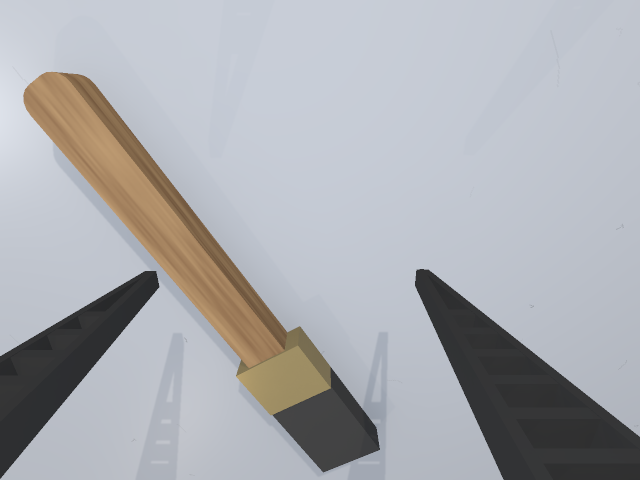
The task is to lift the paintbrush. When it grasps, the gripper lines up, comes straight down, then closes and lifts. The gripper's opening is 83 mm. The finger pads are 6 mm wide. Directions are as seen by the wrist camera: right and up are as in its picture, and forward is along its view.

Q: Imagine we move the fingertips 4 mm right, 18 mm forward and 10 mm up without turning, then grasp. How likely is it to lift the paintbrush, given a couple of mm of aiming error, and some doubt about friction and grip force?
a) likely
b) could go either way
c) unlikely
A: c
